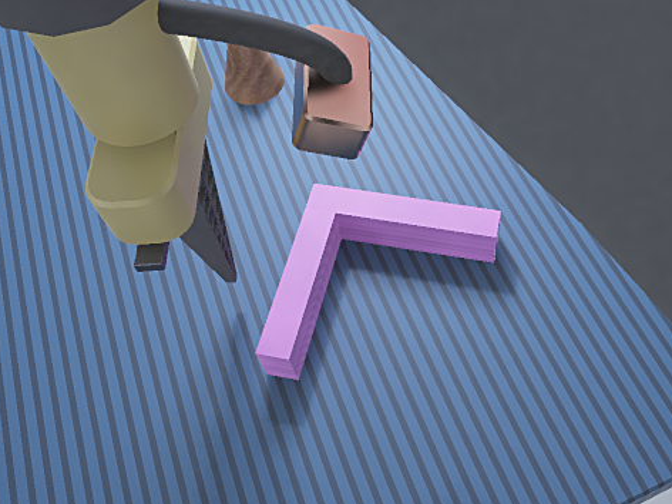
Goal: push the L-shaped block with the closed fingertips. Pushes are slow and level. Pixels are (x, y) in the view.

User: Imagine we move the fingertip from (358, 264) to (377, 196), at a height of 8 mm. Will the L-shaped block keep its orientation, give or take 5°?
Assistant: Yes.
